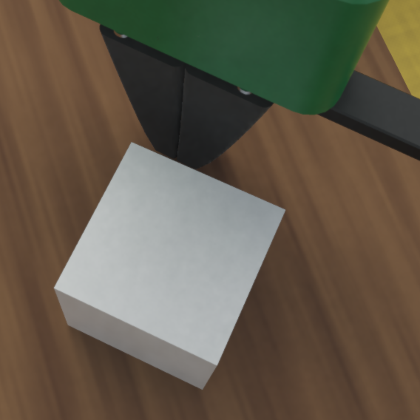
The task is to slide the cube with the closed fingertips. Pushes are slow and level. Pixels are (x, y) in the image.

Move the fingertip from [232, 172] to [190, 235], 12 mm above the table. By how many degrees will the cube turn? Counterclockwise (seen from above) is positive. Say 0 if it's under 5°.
0
